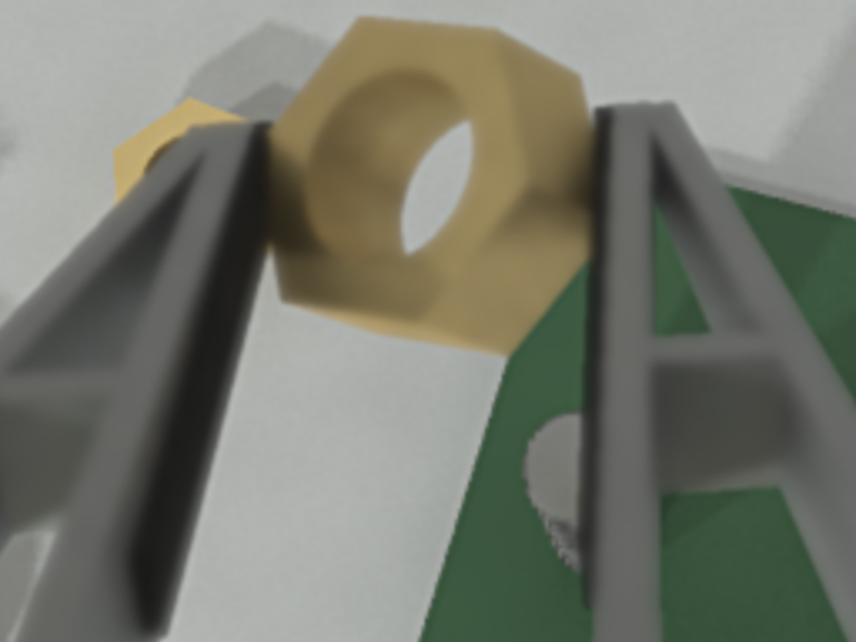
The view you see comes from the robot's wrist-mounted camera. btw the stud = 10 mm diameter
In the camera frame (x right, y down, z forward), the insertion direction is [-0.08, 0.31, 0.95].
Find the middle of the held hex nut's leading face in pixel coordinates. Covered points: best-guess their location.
[481, 206]
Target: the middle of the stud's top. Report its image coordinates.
[578, 465]
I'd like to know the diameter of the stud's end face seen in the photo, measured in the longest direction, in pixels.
112 px
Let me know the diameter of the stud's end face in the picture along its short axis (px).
108 px
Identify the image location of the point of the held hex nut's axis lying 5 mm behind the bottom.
[427, 182]
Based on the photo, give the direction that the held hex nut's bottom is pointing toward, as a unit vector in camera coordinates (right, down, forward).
[0.42, 0.28, 0.86]
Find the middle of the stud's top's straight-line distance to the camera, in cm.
22.0 cm
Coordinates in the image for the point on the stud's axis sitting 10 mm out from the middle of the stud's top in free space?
[570, 444]
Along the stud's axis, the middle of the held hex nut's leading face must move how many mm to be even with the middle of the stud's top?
Can't tell exactly when looking along the axis: roughly 65 to 88 mm. A side view would help.
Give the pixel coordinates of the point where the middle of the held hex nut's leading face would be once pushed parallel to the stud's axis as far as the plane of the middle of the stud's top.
[576, 462]
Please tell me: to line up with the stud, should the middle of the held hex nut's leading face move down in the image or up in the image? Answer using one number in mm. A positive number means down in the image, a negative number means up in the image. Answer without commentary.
0.3
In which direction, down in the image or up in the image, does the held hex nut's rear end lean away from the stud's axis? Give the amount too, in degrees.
0°
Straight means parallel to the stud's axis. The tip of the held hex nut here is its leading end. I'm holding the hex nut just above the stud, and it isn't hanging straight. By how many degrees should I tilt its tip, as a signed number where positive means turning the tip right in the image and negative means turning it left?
-29°
